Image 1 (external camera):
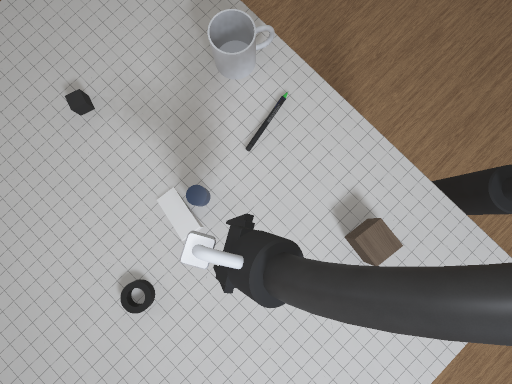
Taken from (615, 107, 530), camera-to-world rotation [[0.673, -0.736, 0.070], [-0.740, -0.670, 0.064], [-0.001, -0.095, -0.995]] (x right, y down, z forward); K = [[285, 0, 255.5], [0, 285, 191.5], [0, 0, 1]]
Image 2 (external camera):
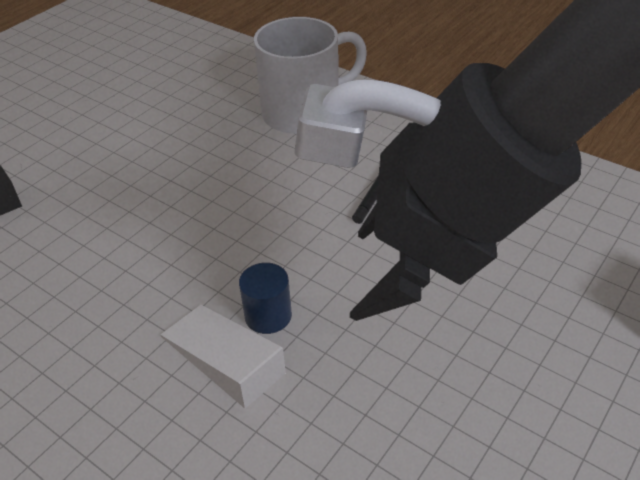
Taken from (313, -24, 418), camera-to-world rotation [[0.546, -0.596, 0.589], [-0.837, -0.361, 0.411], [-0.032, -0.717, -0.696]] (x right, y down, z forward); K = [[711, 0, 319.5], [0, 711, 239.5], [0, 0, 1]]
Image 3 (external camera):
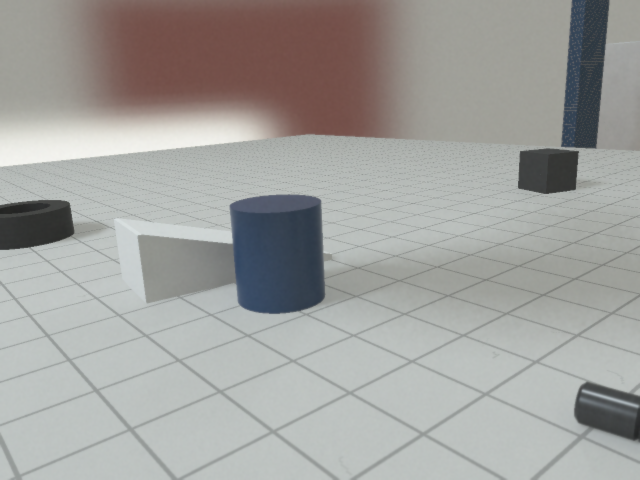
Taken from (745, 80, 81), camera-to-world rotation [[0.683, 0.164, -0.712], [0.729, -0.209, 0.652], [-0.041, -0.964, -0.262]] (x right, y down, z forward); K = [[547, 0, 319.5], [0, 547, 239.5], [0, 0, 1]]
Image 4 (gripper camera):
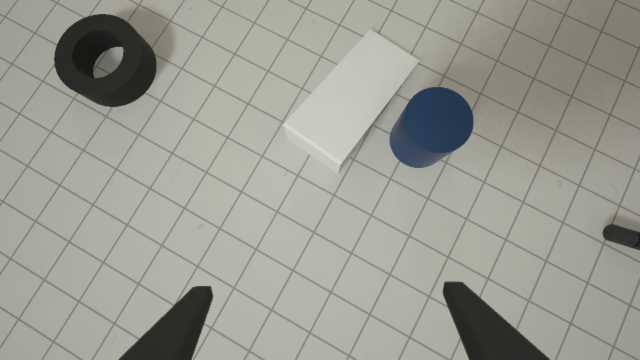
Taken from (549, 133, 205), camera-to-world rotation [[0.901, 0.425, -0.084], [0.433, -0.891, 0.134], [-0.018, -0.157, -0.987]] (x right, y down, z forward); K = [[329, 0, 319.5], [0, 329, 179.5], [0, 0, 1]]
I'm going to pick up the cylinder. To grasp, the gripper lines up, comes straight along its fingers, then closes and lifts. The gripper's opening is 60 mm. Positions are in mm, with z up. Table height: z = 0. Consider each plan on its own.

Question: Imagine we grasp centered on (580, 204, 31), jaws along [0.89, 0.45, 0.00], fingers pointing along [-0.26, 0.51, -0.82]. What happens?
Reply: It's held firmly, and lifts cleanly.

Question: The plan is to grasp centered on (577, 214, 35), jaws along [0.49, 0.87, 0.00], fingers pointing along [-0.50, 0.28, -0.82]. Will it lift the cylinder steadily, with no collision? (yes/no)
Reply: yes

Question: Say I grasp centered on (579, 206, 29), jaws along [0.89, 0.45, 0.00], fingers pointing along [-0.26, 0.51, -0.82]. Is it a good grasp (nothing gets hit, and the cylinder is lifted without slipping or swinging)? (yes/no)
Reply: yes

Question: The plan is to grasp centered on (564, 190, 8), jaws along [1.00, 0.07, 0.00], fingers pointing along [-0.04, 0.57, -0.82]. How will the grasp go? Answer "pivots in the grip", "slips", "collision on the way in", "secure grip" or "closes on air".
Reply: collision on the way in

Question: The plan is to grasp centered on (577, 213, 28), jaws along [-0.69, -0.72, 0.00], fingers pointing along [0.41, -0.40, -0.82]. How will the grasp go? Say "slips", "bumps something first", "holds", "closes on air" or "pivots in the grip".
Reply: holds
